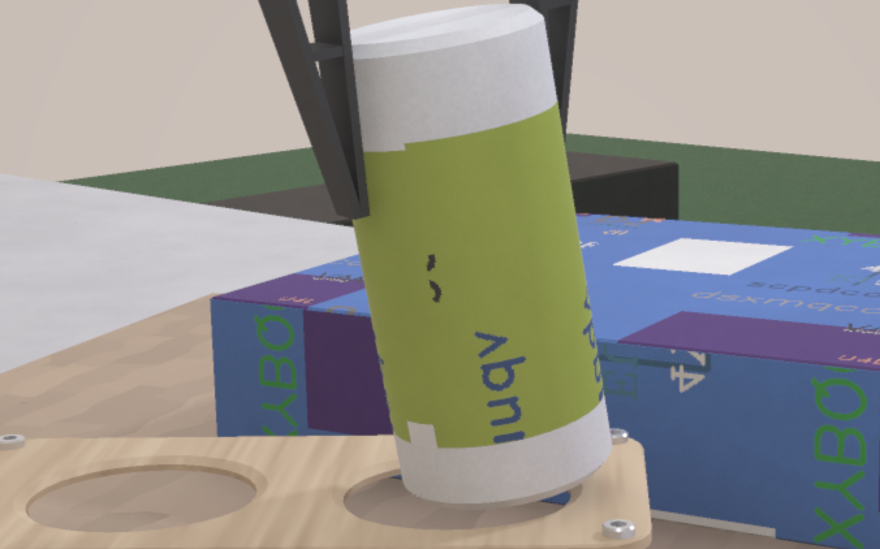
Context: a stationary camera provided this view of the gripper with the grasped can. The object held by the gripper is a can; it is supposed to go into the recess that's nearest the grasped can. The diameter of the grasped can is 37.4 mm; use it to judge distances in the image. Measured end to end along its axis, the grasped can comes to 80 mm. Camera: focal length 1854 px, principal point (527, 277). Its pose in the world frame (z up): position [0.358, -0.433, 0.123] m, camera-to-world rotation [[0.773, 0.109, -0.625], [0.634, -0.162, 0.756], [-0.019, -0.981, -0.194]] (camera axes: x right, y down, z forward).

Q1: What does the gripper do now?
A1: Tilt the can's back end 8° right and 3° away from the camera, pivoting on its leading end. Shift the can 9.2 mm left. Then guide it straight in.
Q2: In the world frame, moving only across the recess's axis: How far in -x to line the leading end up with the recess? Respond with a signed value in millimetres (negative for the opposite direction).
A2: 7.0
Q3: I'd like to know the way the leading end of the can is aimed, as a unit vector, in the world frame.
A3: [0.07, 0.14, -0.99]
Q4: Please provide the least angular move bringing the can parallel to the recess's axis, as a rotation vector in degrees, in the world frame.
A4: [-8, 4, 0]
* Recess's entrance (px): (457, 488)
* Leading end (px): (509, 471)
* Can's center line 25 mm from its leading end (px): (485, 337)
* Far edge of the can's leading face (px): (506, 439)
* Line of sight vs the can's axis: 69°
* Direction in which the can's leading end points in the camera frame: [0.16, 0.95, 0.25]
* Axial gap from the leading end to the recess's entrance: 3.0 mm
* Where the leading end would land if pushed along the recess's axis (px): (509, 487)
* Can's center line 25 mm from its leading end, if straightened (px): (506, 333)
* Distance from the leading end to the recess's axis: 9.2 mm
